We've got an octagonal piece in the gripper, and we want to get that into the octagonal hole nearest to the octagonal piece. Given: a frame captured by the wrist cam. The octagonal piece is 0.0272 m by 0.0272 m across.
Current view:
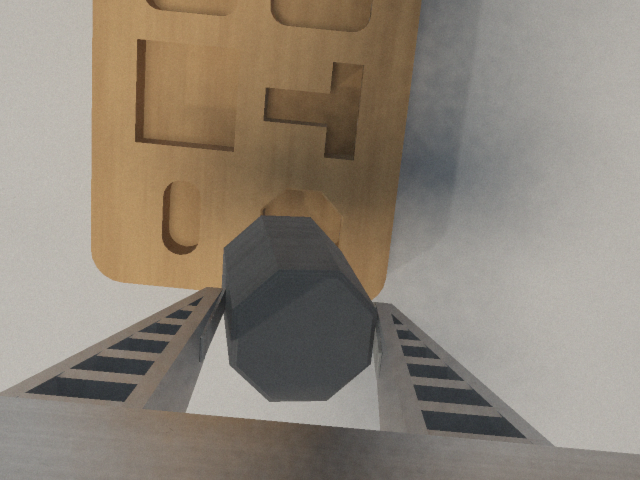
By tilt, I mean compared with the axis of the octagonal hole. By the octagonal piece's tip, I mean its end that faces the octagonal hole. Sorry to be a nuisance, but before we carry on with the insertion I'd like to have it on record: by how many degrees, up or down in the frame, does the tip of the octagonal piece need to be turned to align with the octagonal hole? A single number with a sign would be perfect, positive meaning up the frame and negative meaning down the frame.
-3°
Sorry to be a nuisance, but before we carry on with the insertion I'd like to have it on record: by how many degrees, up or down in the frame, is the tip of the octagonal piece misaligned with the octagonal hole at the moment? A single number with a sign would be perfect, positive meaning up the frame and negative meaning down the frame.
+3°
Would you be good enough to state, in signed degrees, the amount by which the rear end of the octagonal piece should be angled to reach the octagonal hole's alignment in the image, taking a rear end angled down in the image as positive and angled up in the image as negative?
-3°
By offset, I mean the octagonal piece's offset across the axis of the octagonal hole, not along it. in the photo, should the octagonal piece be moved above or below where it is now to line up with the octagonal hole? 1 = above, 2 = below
2
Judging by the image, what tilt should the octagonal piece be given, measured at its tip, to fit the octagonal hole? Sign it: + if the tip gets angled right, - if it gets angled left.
12°
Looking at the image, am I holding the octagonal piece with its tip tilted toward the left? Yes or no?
Yes
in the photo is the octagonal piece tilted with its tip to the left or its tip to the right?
left
